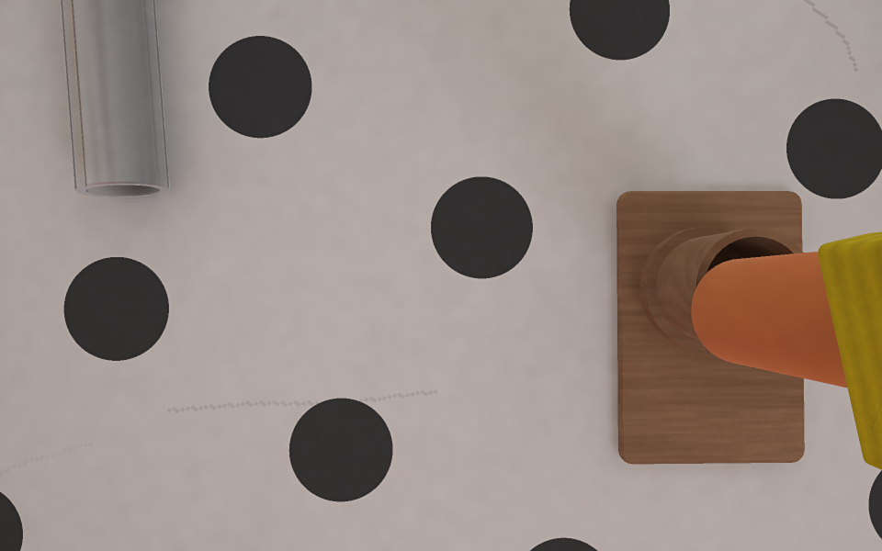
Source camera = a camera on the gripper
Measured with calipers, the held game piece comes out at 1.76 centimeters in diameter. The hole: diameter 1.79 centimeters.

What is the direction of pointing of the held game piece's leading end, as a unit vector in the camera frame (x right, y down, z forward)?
[-0.06, 0.02, 1.00]
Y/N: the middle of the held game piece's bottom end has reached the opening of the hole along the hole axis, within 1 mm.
yes
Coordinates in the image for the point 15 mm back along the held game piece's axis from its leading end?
x=796, y=314
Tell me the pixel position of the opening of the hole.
x=756, y=289
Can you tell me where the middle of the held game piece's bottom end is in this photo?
x=740, y=311
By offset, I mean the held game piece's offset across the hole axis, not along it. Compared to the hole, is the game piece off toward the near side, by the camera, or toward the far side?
Toward the near side, 2.9 mm.
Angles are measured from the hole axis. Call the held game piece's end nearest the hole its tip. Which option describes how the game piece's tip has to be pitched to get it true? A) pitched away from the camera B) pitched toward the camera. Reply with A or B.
A
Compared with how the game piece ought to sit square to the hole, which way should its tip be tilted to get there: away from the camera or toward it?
Away from the camera
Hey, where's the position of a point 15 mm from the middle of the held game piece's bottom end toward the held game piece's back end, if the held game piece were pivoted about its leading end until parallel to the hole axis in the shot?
x=792, y=315
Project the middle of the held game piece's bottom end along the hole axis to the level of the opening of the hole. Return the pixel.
x=738, y=310
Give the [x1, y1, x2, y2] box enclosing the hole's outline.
[704, 237, 807, 341]
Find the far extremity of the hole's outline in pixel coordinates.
x=807, y=291
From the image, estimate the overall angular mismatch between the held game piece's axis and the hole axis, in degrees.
2
